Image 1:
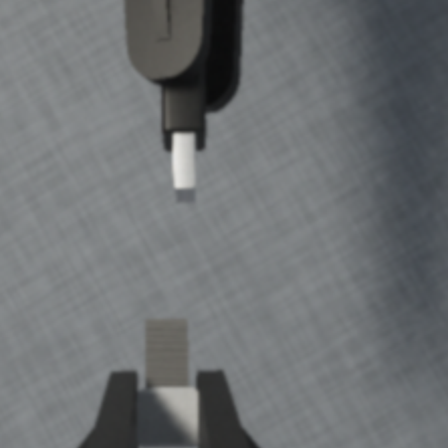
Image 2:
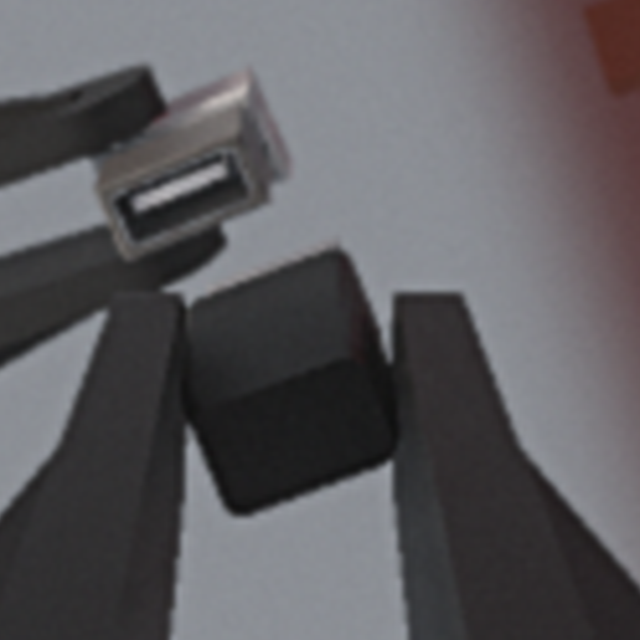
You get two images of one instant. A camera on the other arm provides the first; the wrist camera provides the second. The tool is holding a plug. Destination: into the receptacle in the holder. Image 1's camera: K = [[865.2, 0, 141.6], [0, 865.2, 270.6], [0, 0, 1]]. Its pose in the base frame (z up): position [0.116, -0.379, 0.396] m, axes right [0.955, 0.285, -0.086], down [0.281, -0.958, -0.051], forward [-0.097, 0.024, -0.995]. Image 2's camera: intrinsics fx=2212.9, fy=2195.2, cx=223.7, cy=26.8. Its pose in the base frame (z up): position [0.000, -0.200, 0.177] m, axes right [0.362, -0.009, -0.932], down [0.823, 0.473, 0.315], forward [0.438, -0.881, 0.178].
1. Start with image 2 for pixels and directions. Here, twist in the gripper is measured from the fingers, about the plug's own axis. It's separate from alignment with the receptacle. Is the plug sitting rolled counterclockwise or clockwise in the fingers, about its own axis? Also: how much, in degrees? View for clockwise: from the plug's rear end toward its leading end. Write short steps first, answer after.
Across its leading end, its midline runs from [214, 308] to [345, 259]
Square in the fingers, that would run from [209, 284] to [349, 283]
So it's rolled about 21° counterclockwise
So: 21° counterclockwise
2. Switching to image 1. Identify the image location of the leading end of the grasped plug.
[185, 196]
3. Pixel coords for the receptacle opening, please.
[166, 322]
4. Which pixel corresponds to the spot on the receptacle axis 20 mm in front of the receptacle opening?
[164, 222]
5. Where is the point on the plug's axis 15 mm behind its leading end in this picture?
[184, 128]
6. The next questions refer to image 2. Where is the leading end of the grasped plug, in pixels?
[279, 283]
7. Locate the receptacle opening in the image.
[182, 197]
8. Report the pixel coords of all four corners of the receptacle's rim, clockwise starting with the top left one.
[112, 198], [231, 149], [252, 196], [133, 245]
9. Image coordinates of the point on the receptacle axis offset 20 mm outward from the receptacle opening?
[171, 252]
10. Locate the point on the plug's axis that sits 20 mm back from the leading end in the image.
[286, 353]
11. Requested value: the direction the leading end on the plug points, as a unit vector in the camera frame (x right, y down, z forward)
[0.00, -0.15, 0.99]
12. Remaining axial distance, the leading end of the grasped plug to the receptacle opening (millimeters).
27.5 mm
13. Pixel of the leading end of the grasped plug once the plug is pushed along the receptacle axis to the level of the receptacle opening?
[281, 204]
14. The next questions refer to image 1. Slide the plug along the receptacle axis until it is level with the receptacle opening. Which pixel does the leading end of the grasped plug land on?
[187, 325]
